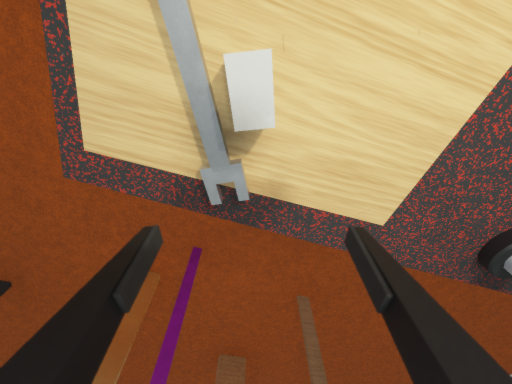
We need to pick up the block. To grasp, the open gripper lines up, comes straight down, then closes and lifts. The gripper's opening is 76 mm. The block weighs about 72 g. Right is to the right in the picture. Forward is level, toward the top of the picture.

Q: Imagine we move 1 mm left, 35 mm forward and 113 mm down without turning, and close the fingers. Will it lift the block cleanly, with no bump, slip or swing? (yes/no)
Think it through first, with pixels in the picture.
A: Open fingertips: (203, 96) and (303, 97)
Their height above the table: 47 mm
Way in: clear.
Between the pads: nothing. They close 6 mm short of it.
Answer: no

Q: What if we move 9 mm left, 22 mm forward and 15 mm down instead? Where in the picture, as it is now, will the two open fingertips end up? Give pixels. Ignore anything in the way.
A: (139, 167) and (322, 168)

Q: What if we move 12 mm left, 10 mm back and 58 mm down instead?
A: (178, 183) and (294, 183)
